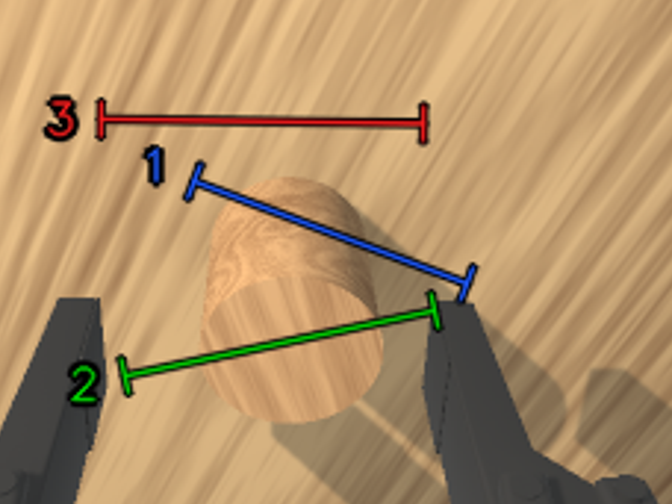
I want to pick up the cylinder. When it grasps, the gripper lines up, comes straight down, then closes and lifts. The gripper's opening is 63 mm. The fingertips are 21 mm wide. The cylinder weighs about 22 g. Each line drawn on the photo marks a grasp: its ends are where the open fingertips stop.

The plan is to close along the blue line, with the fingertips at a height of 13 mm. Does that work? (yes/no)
yes
